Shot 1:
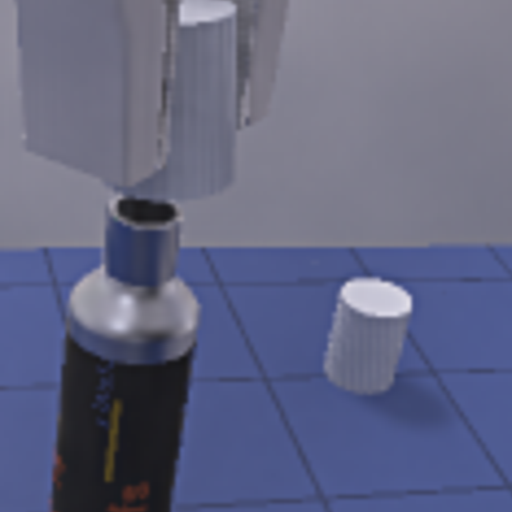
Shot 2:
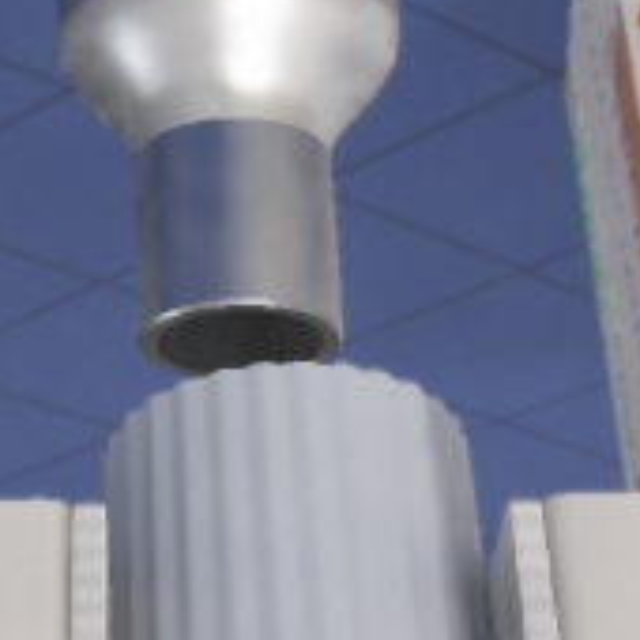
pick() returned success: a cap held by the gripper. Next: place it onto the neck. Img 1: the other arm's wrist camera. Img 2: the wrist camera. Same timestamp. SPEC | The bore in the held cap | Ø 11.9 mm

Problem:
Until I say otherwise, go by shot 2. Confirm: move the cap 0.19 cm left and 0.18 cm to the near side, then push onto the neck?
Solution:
No. Swing the cap's tail end 9.3° to the far side, pivoting on its leading end. Then make that move, and push it straight on.
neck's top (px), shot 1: (146, 209)
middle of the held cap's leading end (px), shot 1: (168, 177)
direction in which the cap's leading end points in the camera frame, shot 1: [0.00, 0.89, 0.46]
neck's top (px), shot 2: (240, 344)
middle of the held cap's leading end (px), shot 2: (285, 459)
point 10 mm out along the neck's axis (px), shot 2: (250, 572)
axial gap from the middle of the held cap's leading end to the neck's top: 0.47 cm
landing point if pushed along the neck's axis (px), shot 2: (279, 356)
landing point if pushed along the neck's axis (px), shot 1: (164, 209)
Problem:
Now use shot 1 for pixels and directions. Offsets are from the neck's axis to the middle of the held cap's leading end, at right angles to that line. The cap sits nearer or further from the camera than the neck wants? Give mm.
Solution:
Further, 0.8 mm.
